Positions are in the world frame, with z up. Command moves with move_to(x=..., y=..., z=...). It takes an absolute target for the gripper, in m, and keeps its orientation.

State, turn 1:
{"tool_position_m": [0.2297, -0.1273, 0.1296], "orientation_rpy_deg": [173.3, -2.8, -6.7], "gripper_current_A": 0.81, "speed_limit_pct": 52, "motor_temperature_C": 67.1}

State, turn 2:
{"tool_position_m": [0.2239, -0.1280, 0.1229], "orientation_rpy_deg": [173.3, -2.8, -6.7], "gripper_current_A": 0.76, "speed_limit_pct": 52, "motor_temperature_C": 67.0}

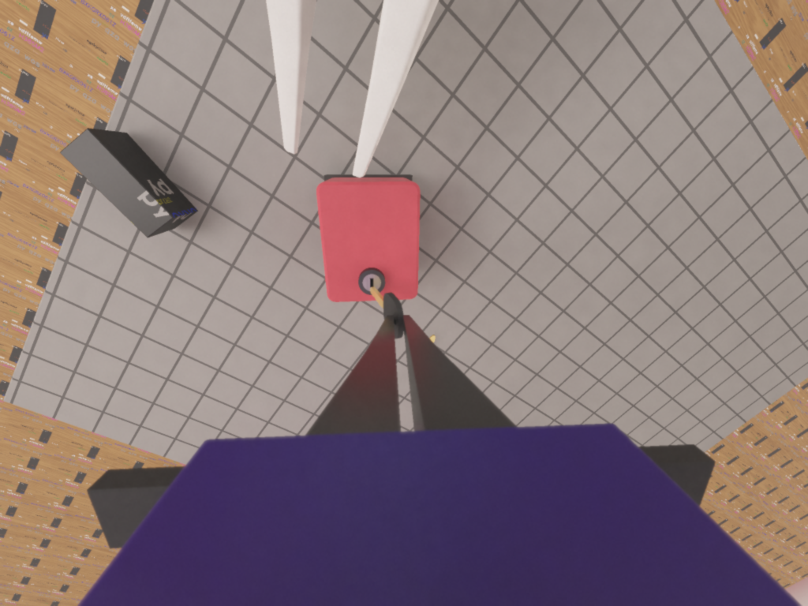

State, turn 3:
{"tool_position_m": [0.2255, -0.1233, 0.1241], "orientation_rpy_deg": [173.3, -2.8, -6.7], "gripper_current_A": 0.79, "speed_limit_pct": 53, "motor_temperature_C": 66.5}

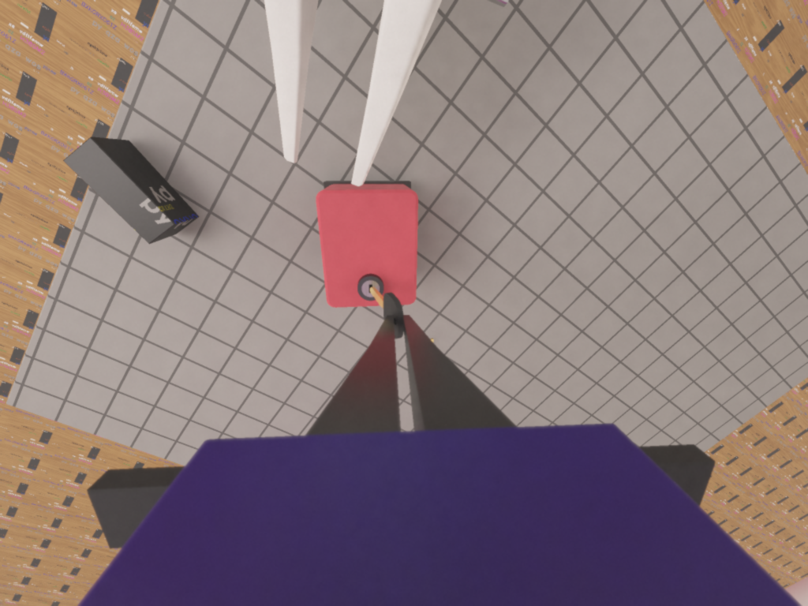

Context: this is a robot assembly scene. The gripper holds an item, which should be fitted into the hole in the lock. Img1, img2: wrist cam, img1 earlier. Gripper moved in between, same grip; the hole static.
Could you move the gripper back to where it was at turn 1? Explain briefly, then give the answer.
Now at [0.2255, -0.1233, 0.1241]
Move by [0.0042, -0.0040, 0.0055]
x: 0.2255 + 0.0042 = 0.2297
y: -0.1233 - 0.0040 = -0.1273
z: 0.1241 + 0.0055 = 0.1296
=> move_to(x=0.2297, y=-0.1273, z=0.1296)
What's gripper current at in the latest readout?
0.79 A
